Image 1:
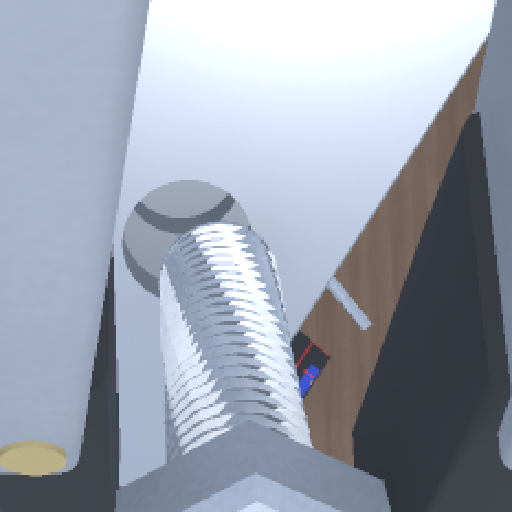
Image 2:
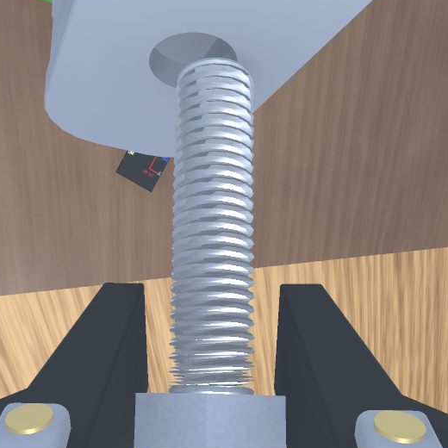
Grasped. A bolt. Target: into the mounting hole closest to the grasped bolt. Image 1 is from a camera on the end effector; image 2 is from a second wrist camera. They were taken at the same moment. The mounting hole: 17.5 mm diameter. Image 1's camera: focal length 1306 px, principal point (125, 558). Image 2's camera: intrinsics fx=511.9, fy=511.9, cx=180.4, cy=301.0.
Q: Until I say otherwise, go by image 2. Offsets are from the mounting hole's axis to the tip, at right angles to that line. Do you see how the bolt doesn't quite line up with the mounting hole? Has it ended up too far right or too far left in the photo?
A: It's ended up too far right.

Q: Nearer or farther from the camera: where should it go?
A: nearer
